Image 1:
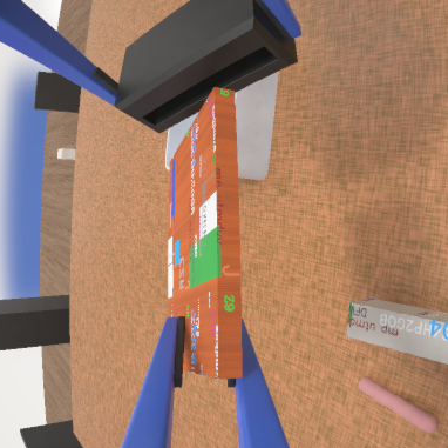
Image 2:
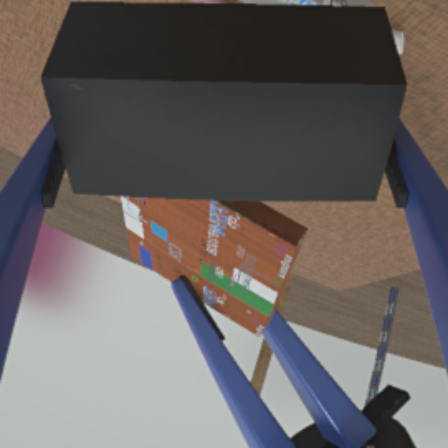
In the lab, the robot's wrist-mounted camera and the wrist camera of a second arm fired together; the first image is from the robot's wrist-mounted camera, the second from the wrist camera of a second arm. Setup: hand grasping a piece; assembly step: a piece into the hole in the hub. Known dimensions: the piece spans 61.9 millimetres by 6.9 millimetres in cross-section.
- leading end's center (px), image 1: [196, 131]
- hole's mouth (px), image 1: [203, 89]
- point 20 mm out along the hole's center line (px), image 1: [201, 130]
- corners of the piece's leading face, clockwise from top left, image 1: [214, 86], [234, 90], [184, 163], [169, 161]
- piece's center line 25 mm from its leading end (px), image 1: [197, 192]
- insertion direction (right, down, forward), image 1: [0.04, -0.96, 0.29]
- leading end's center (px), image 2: [205, 181]
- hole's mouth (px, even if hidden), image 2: [227, 158]
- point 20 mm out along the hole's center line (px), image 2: [228, 205]
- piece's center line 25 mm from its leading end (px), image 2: [202, 221]
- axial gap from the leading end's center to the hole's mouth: 15.0 mm
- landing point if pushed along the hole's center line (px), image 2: [203, 145]
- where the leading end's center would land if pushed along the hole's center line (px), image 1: [198, 101]

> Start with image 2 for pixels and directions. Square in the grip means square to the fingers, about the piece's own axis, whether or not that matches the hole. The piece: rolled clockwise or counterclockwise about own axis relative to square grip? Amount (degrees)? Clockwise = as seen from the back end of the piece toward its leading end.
17 degrees clockwise

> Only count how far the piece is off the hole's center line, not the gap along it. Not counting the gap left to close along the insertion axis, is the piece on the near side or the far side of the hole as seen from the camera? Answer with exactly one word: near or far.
far

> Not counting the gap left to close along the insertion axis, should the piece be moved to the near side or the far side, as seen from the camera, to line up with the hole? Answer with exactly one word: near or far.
near

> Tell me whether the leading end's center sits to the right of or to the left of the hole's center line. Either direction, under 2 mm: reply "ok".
left

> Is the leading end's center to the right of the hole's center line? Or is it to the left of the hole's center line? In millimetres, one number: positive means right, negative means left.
-6.1

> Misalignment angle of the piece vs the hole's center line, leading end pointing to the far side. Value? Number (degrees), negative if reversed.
-9

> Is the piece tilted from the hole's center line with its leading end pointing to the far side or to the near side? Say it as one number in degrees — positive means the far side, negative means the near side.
-9

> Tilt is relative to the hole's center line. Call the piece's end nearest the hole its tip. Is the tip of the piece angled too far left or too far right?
Too far right

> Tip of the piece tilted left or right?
Right

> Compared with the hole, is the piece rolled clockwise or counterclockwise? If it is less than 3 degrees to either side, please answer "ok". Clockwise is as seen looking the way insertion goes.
counterclockwise
